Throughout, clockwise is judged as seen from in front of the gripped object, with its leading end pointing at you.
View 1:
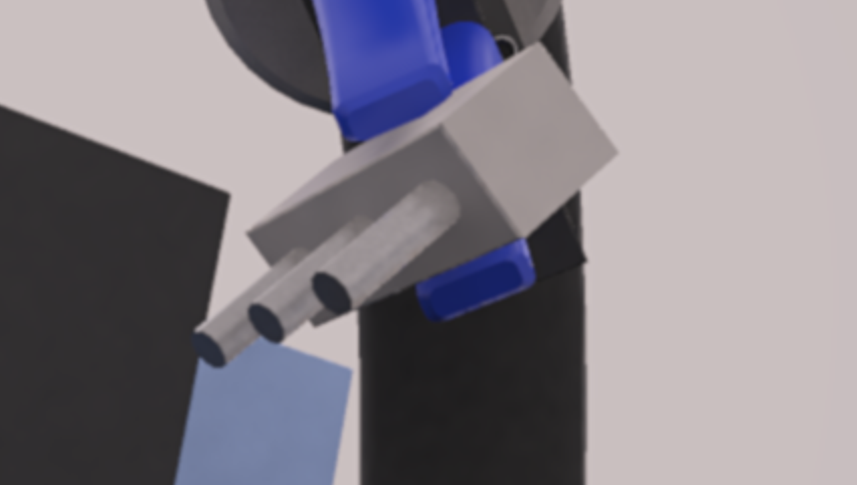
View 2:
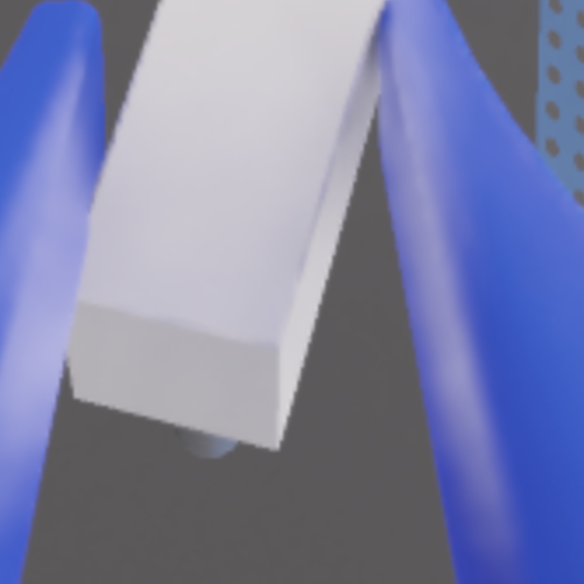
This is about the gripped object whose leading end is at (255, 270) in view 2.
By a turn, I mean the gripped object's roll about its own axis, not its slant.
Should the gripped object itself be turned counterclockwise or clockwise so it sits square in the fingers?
clockwise
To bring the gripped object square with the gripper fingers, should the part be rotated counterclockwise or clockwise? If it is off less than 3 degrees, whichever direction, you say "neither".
clockwise
